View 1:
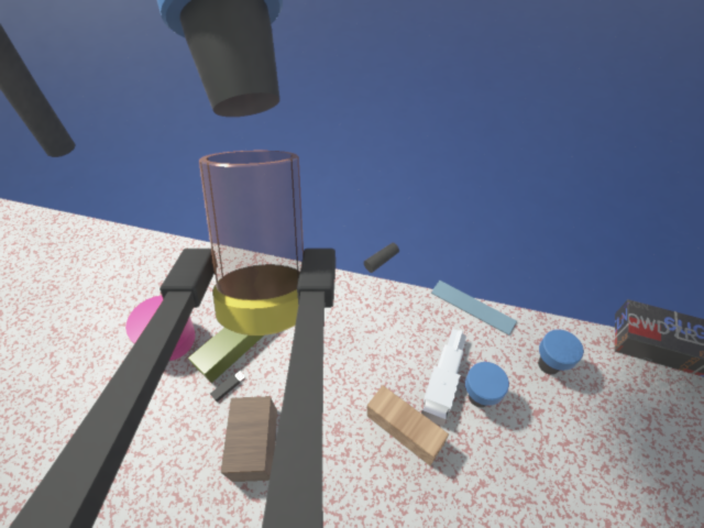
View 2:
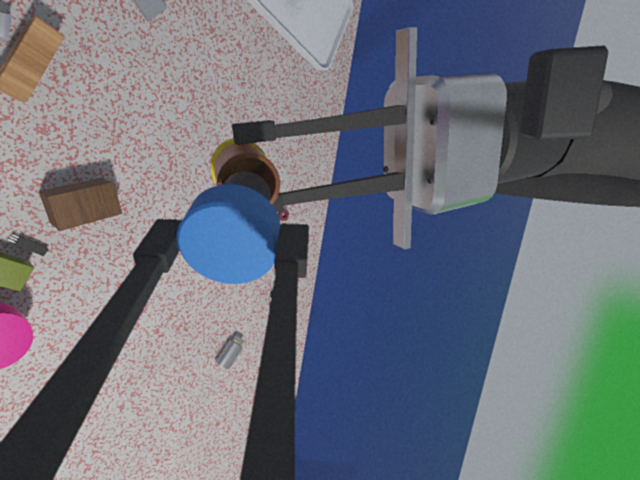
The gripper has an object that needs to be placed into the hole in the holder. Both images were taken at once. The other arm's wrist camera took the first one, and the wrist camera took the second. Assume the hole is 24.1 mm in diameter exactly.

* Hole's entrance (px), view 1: (250, 156)
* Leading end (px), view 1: (247, 105)
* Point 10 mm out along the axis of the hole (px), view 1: (246, 120)
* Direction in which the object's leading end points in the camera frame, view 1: [0.22, 0.97, 0.08]
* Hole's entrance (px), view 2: (249, 184)
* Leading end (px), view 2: (247, 192)
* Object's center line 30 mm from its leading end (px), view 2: (232, 232)
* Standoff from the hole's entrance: 14 mm
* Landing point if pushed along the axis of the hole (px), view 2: (243, 185)
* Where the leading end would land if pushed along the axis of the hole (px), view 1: (251, 155)
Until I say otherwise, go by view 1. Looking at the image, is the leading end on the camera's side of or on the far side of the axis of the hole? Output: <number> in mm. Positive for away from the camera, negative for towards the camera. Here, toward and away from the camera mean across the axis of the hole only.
2
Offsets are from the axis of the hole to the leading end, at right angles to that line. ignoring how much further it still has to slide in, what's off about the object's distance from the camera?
it's too far
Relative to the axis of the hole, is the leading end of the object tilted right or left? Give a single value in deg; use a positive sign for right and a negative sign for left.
9
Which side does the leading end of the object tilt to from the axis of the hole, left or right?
Right
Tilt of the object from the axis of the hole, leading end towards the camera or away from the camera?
Towards
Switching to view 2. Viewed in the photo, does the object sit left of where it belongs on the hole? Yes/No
Yes
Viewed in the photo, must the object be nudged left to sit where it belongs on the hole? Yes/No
No
